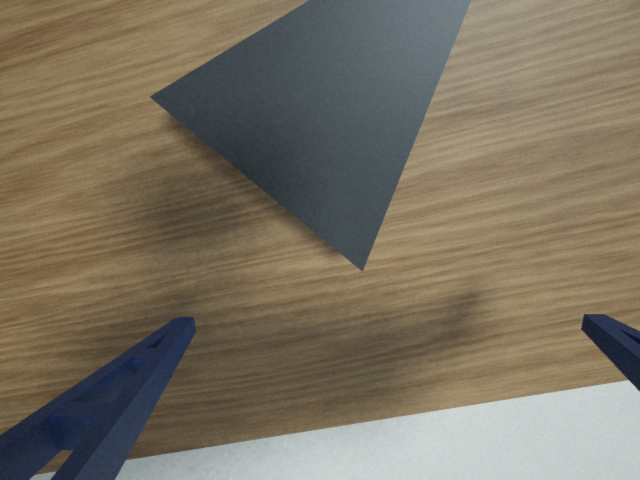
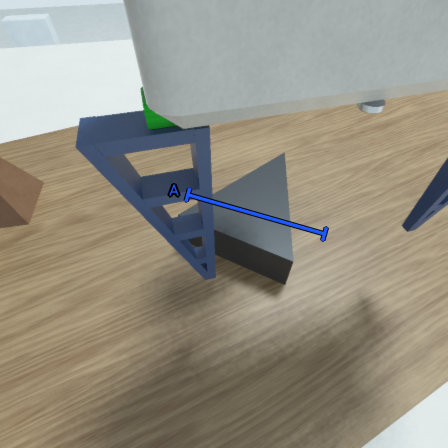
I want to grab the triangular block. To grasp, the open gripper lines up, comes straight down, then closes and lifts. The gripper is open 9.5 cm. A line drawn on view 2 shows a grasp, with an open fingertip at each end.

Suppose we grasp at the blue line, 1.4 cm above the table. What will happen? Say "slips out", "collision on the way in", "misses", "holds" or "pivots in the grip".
holds
